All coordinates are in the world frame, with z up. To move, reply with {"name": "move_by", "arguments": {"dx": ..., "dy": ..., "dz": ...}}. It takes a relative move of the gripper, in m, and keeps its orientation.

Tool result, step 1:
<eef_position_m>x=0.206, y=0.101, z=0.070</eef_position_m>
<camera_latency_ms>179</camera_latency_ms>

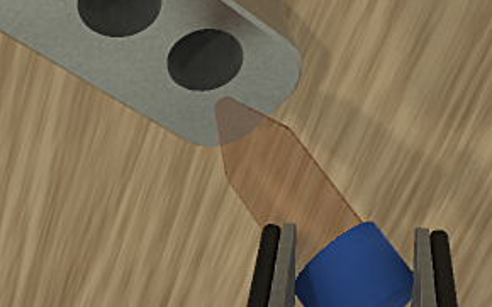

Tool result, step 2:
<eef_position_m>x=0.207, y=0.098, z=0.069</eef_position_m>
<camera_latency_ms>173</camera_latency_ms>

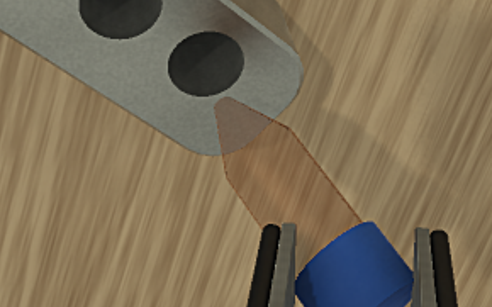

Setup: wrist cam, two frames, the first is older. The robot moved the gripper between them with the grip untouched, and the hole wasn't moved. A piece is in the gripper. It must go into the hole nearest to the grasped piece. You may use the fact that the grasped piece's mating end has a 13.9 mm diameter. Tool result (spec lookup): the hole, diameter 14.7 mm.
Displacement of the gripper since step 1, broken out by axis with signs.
x=0.001, y=-0.003, z=-0.001
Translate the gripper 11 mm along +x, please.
{"name": "move_by", "arguments": {"dx": 0.011, "dy": 0.000, "dz": 0.000}}
